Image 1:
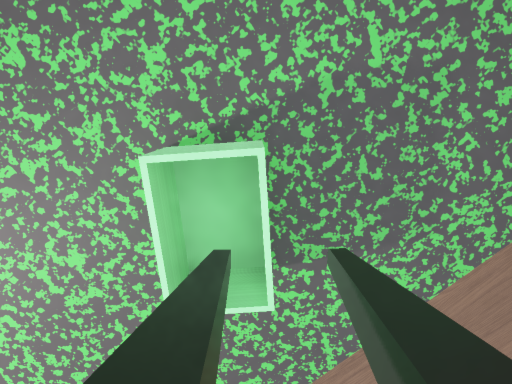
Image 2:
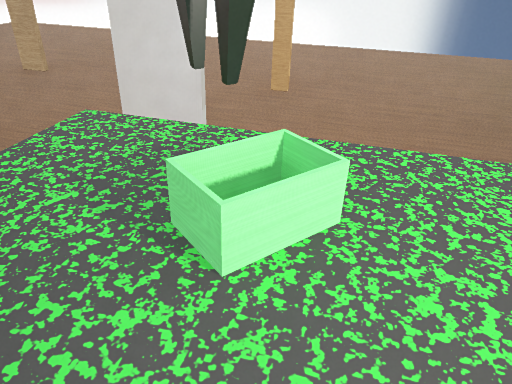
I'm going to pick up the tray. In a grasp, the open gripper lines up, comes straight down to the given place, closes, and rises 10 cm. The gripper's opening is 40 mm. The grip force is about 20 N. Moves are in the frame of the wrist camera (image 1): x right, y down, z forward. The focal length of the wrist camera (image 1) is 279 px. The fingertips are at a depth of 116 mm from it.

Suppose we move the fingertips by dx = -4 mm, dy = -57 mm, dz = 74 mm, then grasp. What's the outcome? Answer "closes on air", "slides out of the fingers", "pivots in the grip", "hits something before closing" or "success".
hits something before closing
